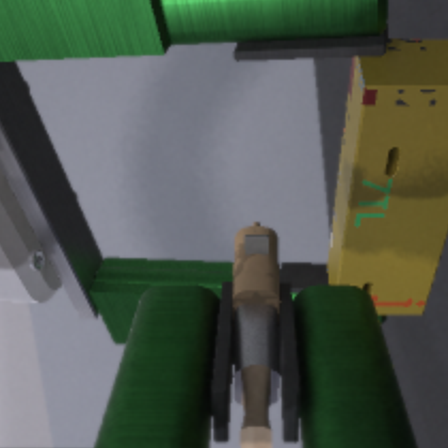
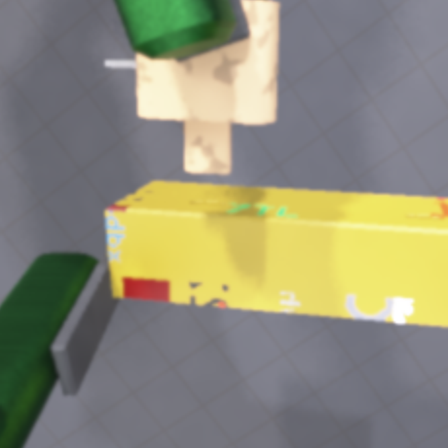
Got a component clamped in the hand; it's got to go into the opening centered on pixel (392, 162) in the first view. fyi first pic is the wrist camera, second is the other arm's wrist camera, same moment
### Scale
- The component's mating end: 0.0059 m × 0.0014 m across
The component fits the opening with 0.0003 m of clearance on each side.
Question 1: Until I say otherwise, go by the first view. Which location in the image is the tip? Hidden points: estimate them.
x=256, y=232

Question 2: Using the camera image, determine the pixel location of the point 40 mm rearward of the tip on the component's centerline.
x=256, y=441

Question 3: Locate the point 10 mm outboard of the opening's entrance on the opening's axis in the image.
x=401, y=198

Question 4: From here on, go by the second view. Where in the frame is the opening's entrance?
x=208, y=203

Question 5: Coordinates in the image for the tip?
x=208, y=171

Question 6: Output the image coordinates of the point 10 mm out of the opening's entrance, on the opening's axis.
x=207, y=145

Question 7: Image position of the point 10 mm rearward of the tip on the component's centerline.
x=207, y=90

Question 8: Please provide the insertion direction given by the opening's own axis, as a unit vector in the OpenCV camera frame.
[-0.03, 0.95, 0.31]

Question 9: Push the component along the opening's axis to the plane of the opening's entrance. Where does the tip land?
x=209, y=253

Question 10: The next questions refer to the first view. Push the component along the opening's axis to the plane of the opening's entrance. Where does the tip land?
x=256, y=192

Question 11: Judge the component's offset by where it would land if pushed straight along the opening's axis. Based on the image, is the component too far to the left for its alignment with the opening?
Yes

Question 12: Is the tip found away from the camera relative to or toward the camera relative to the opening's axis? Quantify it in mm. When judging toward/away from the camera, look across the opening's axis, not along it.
Away, 3.3 mm

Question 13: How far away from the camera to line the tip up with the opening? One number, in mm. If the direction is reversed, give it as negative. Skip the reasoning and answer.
-3.3

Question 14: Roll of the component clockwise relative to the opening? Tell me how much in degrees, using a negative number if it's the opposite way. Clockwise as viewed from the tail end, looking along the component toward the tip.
0

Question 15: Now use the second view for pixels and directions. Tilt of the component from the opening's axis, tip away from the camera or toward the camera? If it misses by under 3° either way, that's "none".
none
